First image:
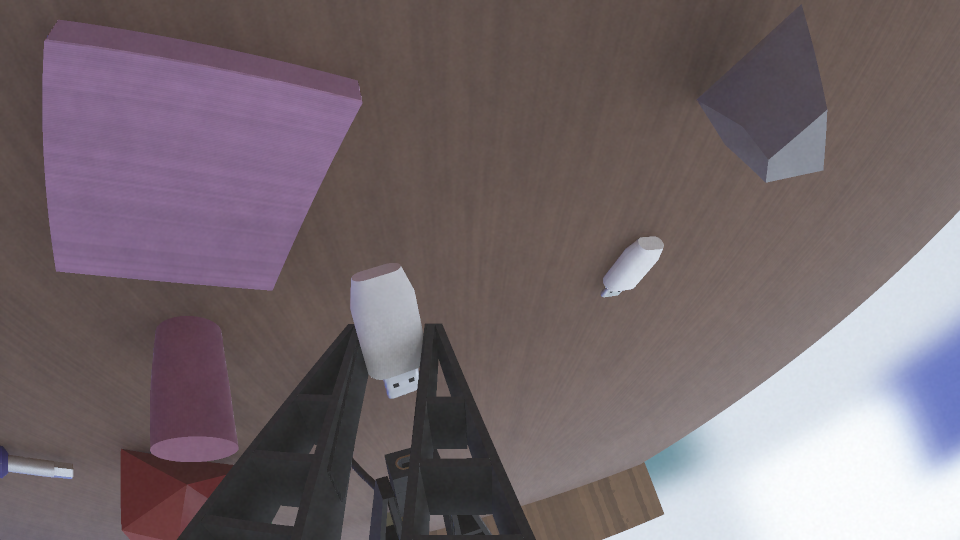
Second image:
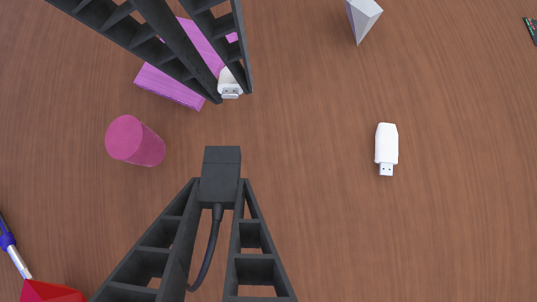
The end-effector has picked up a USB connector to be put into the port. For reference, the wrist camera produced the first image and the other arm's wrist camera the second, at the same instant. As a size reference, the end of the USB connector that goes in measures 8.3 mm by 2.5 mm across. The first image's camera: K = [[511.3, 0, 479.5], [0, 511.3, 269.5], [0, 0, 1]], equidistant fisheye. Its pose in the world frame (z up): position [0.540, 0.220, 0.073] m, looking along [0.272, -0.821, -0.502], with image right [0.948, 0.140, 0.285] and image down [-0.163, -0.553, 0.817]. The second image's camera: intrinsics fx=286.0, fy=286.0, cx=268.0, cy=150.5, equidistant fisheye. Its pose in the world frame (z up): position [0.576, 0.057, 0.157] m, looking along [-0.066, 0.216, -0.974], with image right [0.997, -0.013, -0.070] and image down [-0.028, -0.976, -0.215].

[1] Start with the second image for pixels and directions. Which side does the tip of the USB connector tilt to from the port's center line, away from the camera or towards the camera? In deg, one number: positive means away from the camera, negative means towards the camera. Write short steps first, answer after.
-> Tip at [229, 96]
20 mm back along its center line: [232, 77]
If it were straight, that would be at [233, 68]
The difference has a component of 7.7 px away from the camera
At about 1.38 px/mm, that's 7.7 / 1.38 = 5.6 mm
Its back end leans asin(5.6 / 20) = 16° that way, so its tip points towards the camera
Answer: -16

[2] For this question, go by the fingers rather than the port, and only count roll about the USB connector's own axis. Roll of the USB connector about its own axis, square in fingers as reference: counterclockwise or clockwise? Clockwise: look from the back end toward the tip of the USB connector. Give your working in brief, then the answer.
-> Across its tip, its midline runs from [221, 96] to [238, 96]
Square in the fingers, that would run from [222, 99] to [237, 93]
So it's rolled about 26° counterclockwise
Answer: counterclockwise

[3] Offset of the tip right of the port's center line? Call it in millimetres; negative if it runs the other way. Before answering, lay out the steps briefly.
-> Tip at [229, 96], port at [223, 151]
Gap along the axis ≈ 30.2 mm
Pushed straight in, it lands at [223, 150]
Its miss has a component of 0.5 px left
Scale that way ≈ 2.42 px/mm
Offset = 0.5 / 2.42 = 0.2 mm
Answer: -0.2
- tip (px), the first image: [405, 391]
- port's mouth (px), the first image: [413, 460]
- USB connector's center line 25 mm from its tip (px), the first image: [380, 293]
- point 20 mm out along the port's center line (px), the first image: [408, 417]
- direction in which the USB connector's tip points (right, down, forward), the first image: [0.13, 0.90, 0.41]
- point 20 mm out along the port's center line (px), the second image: [228, 113]
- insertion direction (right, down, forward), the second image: [-0.01, 0.85, -0.53]
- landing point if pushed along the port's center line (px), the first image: [413, 460]
